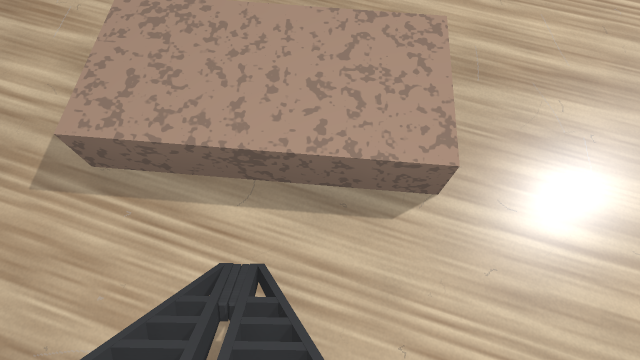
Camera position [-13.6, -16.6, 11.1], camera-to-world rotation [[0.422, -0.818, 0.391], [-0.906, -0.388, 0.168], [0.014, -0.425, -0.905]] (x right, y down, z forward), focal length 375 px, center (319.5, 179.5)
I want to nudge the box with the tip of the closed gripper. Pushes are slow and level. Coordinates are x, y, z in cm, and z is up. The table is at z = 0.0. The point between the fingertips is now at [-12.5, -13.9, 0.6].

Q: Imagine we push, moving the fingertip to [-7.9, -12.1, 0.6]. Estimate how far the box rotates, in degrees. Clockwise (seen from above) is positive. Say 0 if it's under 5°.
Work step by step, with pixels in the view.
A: The push goes from [242, 271] to [265, 123].
In the view, it goes mostly up.
The center of mass is at [272, 90]. Projected to the push's height, it's at [273, 96].
The push's line passes through the center of mass.
Pushing up, through the center of mass, slides it with almost no turn.
Answer: 0

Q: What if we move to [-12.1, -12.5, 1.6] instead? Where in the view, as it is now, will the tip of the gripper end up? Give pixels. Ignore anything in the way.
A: [198, 229]
